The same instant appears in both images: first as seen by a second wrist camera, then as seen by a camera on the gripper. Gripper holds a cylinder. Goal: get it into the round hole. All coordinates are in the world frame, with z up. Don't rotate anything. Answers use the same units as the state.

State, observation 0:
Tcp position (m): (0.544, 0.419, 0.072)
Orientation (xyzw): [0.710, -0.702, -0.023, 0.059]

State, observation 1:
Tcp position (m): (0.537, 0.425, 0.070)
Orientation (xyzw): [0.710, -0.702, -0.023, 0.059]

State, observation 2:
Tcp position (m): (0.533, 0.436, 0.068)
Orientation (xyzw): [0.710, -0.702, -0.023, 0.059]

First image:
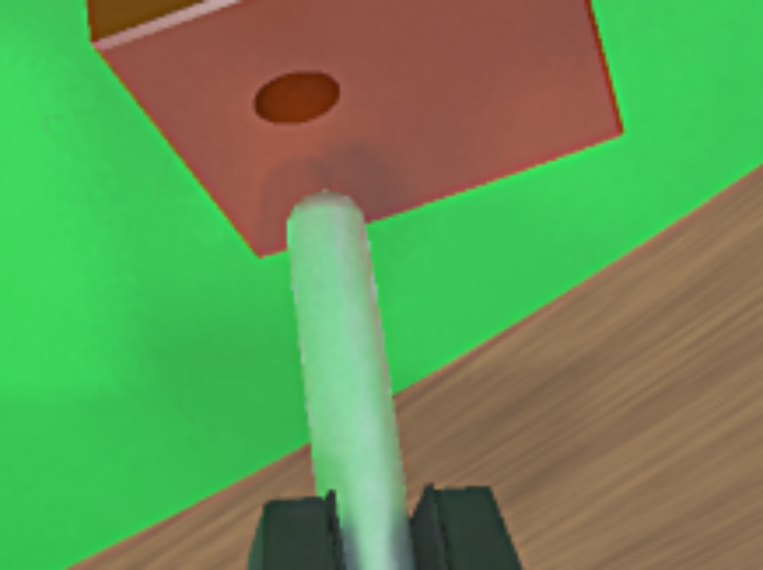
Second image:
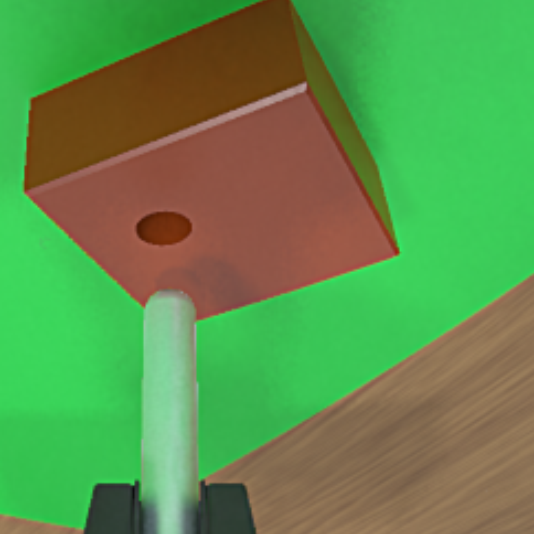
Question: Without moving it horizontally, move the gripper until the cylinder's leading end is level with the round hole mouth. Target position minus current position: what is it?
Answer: (0.000, 0.000, -0.013)
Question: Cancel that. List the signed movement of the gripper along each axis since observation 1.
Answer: (-0.004, 0.011, -0.002)
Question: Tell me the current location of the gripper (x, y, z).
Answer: (0.533, 0.436, 0.068)
